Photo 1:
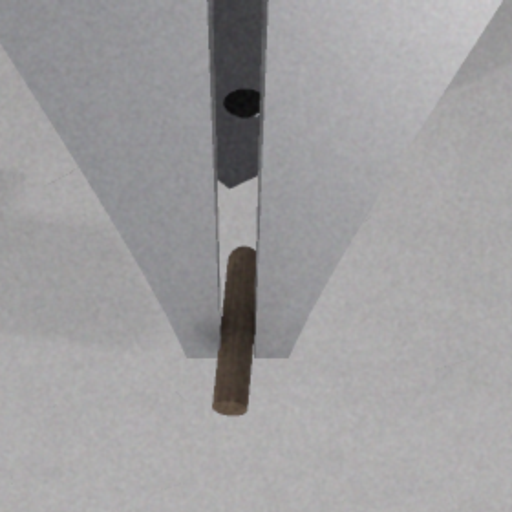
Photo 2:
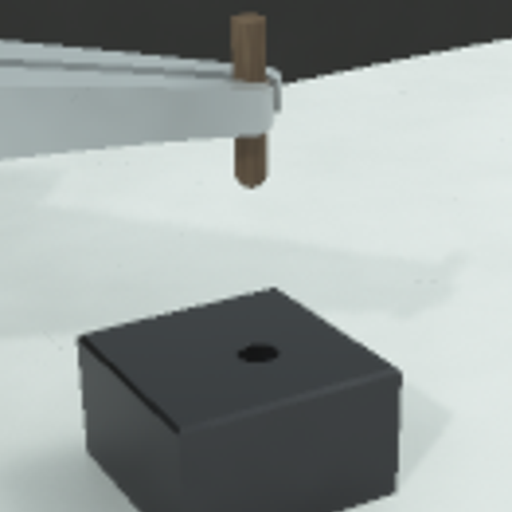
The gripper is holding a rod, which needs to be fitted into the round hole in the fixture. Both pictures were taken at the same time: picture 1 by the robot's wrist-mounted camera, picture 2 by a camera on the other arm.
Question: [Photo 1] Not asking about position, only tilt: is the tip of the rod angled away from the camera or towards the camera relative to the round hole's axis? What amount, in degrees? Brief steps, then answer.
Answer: If it were straight, the rod would be seen about 56° from end-on
It's seen about 58° from end-on
Its rear end leans 58 - 56 = 2° away from the camera, so its tip points towards the camera
Final answer: 2° towards

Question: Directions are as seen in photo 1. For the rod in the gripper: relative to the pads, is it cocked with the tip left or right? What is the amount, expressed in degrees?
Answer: 5° right

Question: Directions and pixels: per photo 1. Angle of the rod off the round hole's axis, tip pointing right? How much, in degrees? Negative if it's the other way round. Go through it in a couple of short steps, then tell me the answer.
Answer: Tip at (245, 248)
30 mm back along its center line: (230, 400)
If it were straight, that would be at (246, 399)
The difference has a component of 15.5 px left
At about 5.94 px/mm, that's 15.5 / 5.94 = 2.6 mm
Its rear end leans asin(2.6 / 30) = 5° that way, so its tip points right
Final answer: 5

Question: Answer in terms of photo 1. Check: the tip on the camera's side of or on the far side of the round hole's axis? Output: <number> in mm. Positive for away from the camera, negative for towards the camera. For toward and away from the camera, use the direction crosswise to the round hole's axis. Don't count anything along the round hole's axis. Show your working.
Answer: Photo 1: tip at (245, 248), round hole at (245, 103)
Photo 2: tip at (251, 186), round hole at (257, 353)
Let g be the gap along the axis, d the offset away from photo 1's camera, and s the offset to the right in photo 1
s ≈ 0.0 mm
In photo 1 it looks 24.8 mm out along the axis: 0.75 g + 0.66 d = 24.8
In photo 2 it looks -0.5 mm across the axis (right is positive): 0.99 d + 0.14 s = -0.5
Solving: g = 33.5 mm, d = -0.5 mm
Final answer: -0.5
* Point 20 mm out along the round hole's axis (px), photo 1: (245, 189)
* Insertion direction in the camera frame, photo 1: [0.00, -0.92, 0.40]
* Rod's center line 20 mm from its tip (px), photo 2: (249, 81)
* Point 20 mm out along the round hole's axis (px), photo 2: (255, 255)
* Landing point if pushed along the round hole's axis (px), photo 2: (255, 352)
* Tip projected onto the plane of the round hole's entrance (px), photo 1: (245, 102)
